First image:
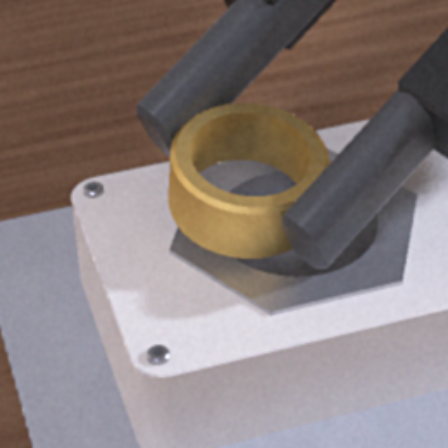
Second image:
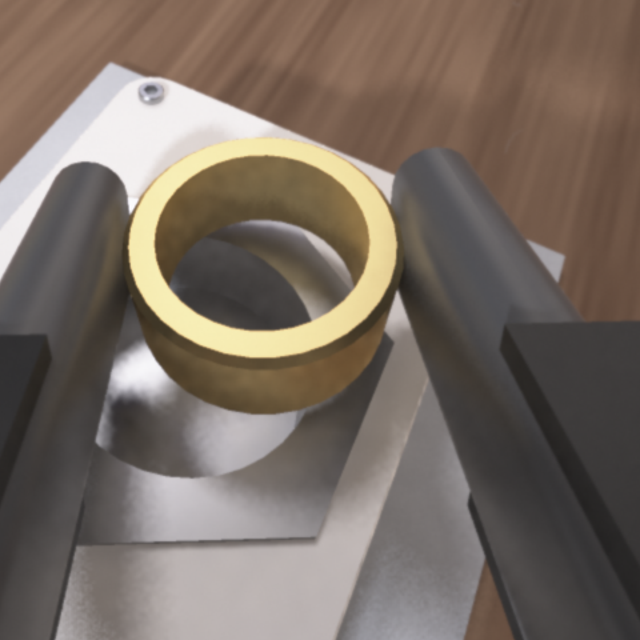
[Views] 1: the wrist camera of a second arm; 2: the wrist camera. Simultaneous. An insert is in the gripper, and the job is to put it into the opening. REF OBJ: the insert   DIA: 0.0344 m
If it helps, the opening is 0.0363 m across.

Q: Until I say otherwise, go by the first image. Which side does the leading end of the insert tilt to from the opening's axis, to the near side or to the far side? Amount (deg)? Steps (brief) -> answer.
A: If it were straight, the insert would be seen about 50° from end-on
It's seen about 44° from end-on
Its upper end leans 50 - 44 = 6° to the near side, so its leading end points to the far side
Final answer: Far side, 6°
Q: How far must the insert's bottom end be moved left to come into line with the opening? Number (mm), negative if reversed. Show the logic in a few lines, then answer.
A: Leading end at (245, 200), opening at (295, 221)
Gap along the axis ≈ 3.9 mm
Pushed straight in, it lands at (245, 214)
Its miss has a component of 50.3 px left
Scale that way ≈ 4.5 px/mm
Offset = 50.3 / 4.5 = 11.2 mm
Final answer: -11.2
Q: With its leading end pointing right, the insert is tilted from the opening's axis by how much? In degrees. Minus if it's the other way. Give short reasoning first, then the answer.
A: Leading end at (245, 200)
10 mm back along its center line: (248, 168)
If it were straight, that would be at (244, 165)
The difference has a component of 4.0 px right
At about 4.61 px/mm, that's 4.0 / 4.61 = 0.9 mm
Its upper end leans asin(0.9 / 10) = 5° that way, so its leading end points left
Final answer: -5
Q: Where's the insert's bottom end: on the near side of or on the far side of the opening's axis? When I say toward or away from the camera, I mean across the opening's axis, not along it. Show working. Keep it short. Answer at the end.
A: The first image: leading end at (245, 200), opening at (295, 221)
The second image: leading end at (260, 295), opening at (188, 344)
Let g be the gap along the axis, d the offset away from the first image's camera, and s the offset to the right in the first image
s ≈ -11.2 mm
In the first image it looks 4.3 mm out along the axis: 0.76 g + 0.65 d + 0.02 s = 4.3
In the second image it looks 7.7 mm out along the axis: 0.42 g - 0.61 d - 0.67 s = 7.7
Solving: g = 3.9 mm, d = 2.4 mm
Final answer: Far side
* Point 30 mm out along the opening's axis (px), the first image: (297, 111)
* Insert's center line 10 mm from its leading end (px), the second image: (260, 256)
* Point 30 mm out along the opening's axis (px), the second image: (202, 218)
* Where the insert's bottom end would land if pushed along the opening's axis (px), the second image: (257, 308)
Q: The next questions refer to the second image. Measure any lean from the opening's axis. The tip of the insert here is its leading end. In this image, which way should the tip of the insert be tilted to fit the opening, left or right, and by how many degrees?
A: Left, 8 degrees
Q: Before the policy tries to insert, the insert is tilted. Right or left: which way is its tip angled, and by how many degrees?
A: Right, 8 degrees
